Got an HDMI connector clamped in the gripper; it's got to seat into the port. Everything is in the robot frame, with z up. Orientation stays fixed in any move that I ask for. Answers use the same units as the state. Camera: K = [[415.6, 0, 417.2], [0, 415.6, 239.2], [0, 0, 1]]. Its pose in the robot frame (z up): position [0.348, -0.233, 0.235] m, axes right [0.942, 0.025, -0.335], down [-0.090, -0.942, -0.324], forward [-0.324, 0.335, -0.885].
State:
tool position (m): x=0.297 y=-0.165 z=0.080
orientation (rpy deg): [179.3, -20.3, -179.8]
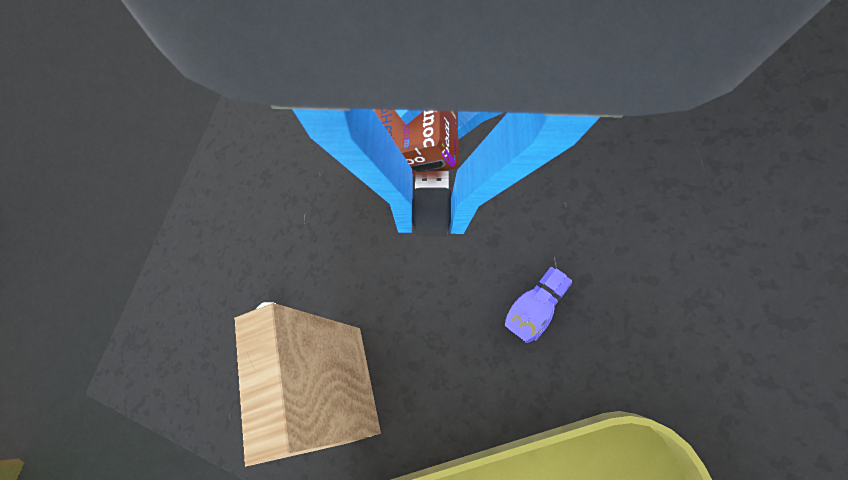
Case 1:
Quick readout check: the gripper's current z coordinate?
0.080

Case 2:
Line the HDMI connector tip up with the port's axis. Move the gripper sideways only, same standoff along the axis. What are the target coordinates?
x=0.296 y=-0.165 z=0.082
